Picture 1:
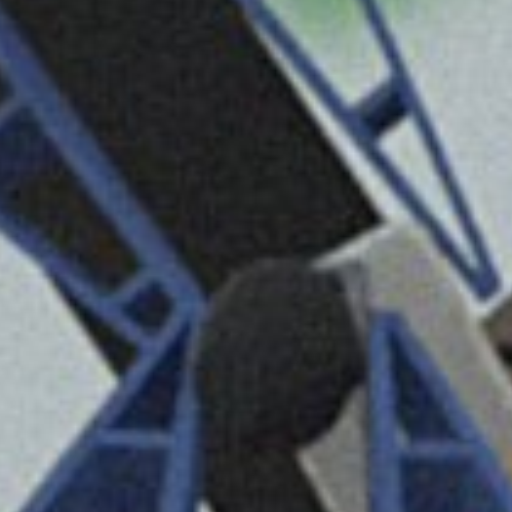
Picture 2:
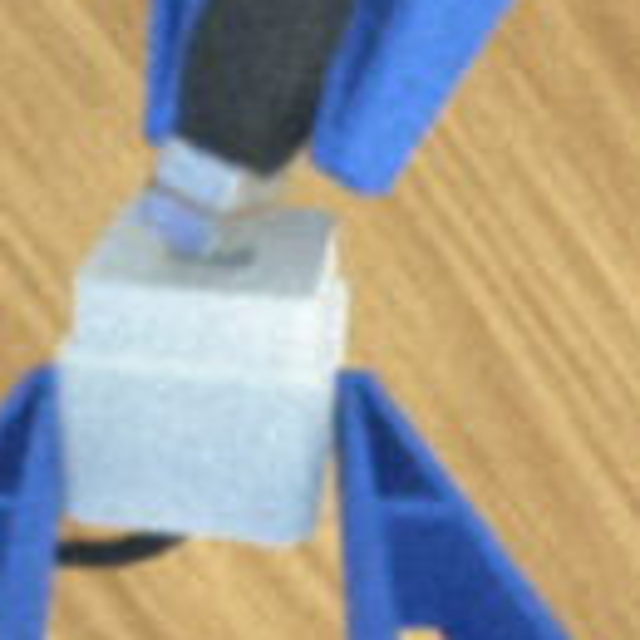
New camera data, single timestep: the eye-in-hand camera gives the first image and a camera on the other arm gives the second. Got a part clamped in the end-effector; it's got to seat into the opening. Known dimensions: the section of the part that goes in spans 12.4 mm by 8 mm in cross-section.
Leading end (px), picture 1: (341, 318)
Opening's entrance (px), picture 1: (377, 381)
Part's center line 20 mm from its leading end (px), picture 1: (271, 361)
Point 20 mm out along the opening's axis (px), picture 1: (367, 395)
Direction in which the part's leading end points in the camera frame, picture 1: [0.37, -0.16, 0.91]
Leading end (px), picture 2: (201, 230)
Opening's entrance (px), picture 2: (214, 242)
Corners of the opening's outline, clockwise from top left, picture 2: (182, 218), (265, 225), (248, 269), (158, 261)
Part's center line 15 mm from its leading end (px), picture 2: (260, 76)
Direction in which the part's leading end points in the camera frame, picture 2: [-0.34, 0.85, 0.39]
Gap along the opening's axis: 3.8 mm
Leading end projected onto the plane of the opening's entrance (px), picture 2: (199, 270)
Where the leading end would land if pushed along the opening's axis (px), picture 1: (344, 317)

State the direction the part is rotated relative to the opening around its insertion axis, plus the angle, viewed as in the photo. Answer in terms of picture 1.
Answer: clockwise, 22.6°

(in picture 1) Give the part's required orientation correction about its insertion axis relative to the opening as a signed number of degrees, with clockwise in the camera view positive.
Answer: -22.6°

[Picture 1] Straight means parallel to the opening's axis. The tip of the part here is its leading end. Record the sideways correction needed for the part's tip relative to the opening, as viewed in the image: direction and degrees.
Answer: Left, 14.7°

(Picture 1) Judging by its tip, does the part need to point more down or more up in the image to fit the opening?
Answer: down

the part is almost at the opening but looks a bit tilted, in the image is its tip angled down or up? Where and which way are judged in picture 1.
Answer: its tip is angled up.

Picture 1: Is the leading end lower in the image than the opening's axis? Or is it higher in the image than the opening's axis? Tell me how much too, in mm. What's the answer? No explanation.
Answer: 6.7 mm higher

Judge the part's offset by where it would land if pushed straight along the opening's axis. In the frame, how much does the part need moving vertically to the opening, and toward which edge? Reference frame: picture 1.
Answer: 6.7 mm, toward the bottom edge

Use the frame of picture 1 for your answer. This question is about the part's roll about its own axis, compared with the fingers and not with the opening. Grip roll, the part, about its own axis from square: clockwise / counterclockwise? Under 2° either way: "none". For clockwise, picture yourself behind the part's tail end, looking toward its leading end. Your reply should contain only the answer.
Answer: Counterclockwise

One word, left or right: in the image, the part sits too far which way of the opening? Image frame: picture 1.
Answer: left

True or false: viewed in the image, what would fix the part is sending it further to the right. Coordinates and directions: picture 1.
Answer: True
